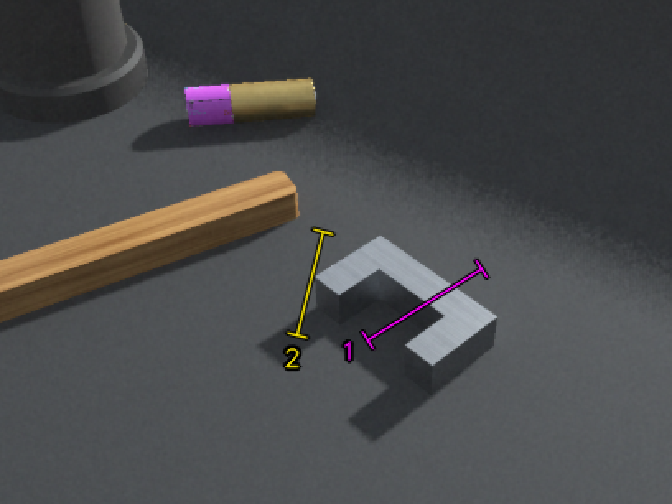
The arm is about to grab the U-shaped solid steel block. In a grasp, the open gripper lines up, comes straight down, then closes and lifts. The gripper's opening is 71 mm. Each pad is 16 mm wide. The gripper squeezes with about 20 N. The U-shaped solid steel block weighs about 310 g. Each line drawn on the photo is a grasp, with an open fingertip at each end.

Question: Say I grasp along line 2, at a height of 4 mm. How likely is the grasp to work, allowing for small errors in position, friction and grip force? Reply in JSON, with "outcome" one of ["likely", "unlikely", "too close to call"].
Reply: {"outcome": "unlikely"}
